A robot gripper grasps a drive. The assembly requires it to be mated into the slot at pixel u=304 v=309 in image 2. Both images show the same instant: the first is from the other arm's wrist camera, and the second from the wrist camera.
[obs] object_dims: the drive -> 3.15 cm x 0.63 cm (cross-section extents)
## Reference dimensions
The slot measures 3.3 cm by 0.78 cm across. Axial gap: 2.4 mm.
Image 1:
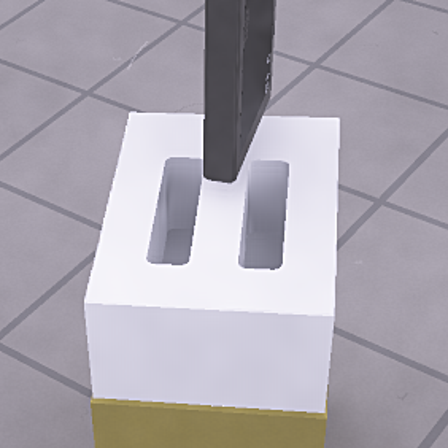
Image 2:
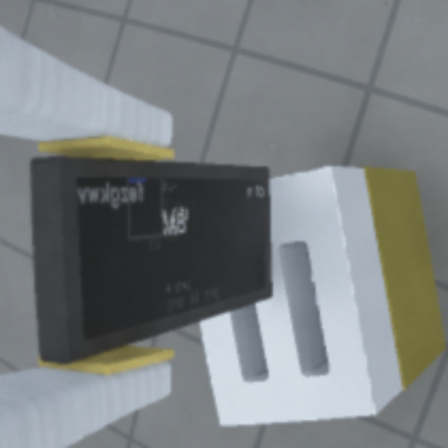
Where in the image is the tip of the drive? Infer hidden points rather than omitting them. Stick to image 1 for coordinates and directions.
(238, 139)
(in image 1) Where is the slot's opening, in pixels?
(264, 211)
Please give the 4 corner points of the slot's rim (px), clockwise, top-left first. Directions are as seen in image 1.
(249, 159), (289, 161), (281, 270), (237, 268)
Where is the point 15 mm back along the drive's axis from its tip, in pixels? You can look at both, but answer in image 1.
(240, 71)
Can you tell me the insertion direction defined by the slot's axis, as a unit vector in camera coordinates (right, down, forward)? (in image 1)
[0.07, 0.70, 0.71]
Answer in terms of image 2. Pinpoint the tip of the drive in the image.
(261, 232)
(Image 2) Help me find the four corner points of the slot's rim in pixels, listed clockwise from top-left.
(277, 244), (306, 239), (331, 374), (301, 377)
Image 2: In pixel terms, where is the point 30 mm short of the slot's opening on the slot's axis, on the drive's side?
(246, 332)
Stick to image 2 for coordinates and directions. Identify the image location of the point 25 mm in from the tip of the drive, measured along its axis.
(210, 239)
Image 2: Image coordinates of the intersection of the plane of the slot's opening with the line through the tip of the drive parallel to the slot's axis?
(265, 232)
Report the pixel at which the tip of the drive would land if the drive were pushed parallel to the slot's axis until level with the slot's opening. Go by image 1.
(237, 149)
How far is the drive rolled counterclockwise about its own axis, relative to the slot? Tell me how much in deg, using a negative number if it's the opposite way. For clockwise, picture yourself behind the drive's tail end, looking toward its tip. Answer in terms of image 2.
-10
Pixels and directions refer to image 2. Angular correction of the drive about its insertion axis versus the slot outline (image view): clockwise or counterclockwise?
counterclockwise
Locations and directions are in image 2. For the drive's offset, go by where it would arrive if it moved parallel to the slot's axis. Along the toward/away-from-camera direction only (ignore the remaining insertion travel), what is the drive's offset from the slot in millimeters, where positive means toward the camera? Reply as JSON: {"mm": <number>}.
{"mm": -5}
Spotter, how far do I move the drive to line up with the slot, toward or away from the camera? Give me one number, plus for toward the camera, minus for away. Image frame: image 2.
+5 mm
